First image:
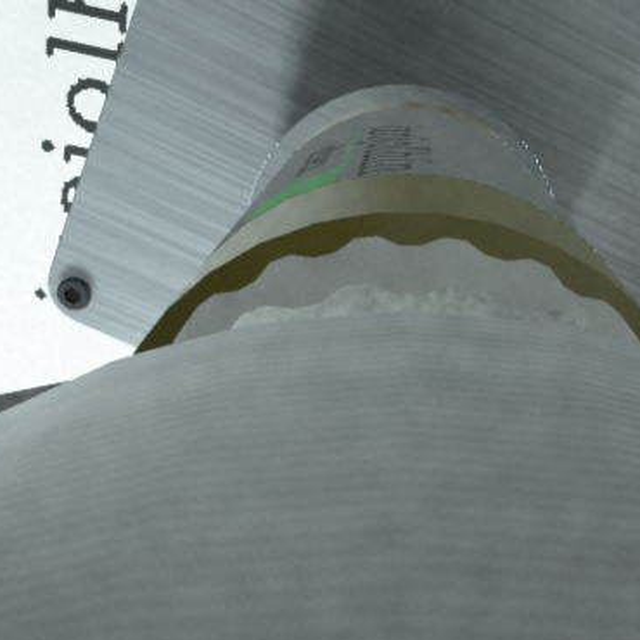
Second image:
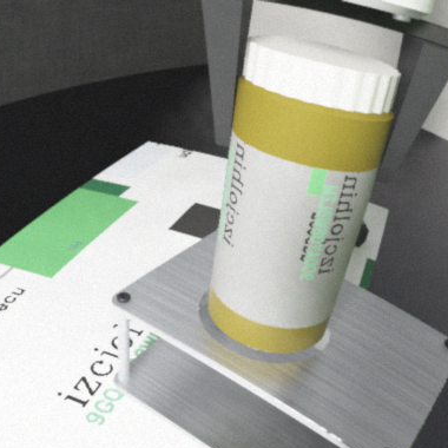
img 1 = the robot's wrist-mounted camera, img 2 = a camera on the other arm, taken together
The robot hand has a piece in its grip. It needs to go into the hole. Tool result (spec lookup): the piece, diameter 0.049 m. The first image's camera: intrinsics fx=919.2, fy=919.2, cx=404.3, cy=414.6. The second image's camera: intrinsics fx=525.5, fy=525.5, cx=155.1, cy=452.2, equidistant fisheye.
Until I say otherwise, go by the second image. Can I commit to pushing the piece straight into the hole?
Yes. It's lined up and straight, so push it straight in.
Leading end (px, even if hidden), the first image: (404, 249)
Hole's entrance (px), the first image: (401, 252)
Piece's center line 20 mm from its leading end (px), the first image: (404, 280)
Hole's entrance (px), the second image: (265, 316)
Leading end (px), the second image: (267, 315)
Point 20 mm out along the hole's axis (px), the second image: (274, 276)
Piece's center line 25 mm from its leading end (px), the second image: (279, 264)
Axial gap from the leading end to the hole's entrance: 0.3 mm
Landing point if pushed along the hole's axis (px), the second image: (266, 315)
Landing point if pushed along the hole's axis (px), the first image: (404, 249)
